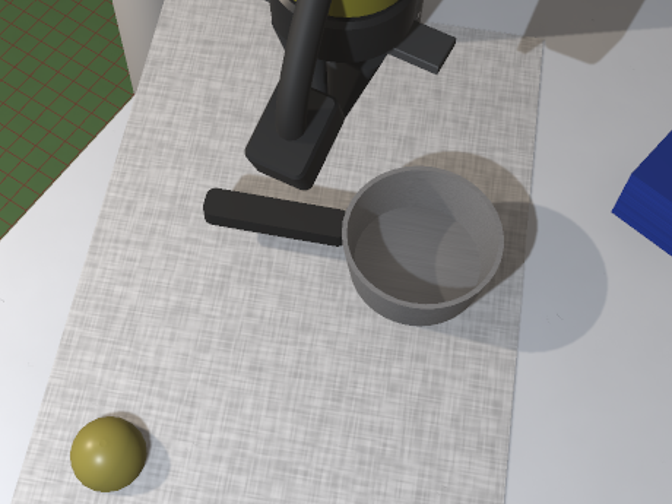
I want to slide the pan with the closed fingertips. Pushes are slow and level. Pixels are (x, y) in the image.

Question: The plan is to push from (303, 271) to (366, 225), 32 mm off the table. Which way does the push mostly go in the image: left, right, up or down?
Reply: right

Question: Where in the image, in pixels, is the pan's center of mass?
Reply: (406, 250)

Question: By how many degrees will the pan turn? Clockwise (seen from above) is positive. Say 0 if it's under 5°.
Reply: 23
